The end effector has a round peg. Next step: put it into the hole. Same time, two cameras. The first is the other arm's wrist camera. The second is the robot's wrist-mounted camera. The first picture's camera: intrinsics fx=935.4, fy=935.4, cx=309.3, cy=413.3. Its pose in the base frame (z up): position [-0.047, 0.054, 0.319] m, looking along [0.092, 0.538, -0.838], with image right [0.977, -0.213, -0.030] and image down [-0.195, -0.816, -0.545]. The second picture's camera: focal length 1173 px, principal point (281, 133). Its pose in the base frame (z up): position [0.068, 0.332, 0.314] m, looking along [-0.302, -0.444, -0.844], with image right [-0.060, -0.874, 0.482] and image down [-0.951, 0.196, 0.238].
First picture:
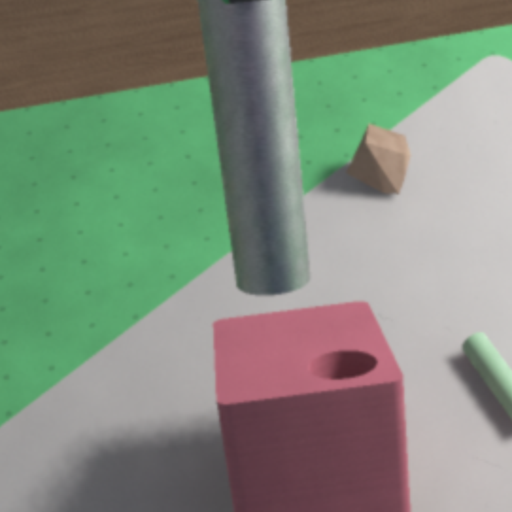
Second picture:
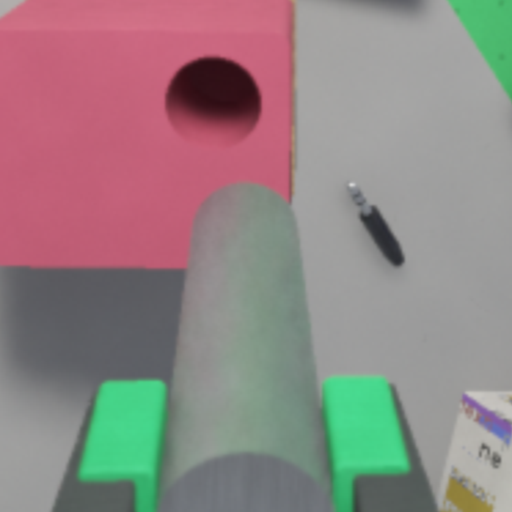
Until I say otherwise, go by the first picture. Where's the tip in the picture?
(273, 280)
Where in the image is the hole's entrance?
(342, 364)
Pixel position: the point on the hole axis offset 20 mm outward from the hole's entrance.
(337, 305)
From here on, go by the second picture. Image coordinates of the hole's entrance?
(213, 103)
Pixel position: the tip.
(244, 232)
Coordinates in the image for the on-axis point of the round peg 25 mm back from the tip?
(244, 279)
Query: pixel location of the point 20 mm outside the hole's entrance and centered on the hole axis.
(206, 126)
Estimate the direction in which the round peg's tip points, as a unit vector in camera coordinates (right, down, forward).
[-0.03, -0.27, 0.96]
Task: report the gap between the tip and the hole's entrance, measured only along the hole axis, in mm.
33.6 mm
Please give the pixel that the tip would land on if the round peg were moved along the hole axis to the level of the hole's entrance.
(252, 182)
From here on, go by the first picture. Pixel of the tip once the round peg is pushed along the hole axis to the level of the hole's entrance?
(285, 383)
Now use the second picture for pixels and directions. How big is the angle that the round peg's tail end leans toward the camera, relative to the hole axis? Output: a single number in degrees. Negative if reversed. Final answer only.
0.9
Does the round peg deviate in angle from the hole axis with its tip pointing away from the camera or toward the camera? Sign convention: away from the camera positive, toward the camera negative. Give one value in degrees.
0.9
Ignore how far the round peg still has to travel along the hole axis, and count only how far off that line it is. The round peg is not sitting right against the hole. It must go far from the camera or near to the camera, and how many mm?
Near to the camera, by 16.7 mm.
